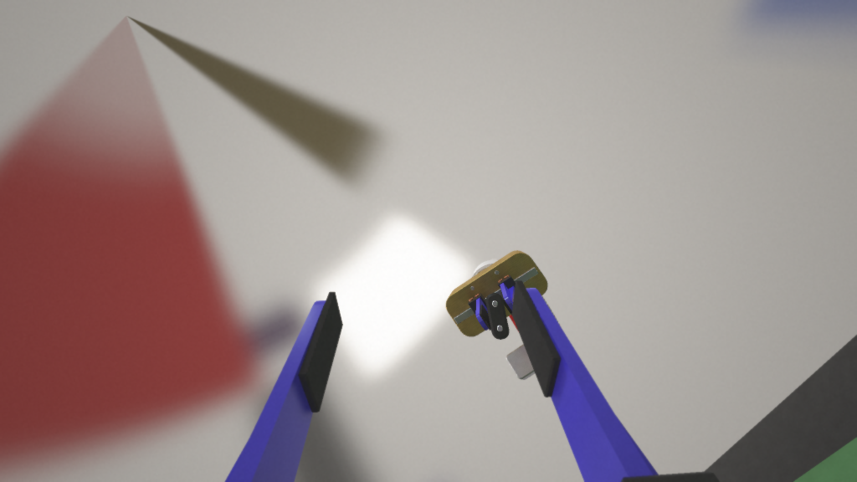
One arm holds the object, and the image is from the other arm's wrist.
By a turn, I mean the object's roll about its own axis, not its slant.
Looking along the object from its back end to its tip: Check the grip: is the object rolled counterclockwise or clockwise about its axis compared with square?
counterclockwise
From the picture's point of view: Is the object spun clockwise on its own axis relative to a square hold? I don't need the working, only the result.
yes
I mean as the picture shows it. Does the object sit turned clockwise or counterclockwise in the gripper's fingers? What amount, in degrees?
clockwise, 22.4°
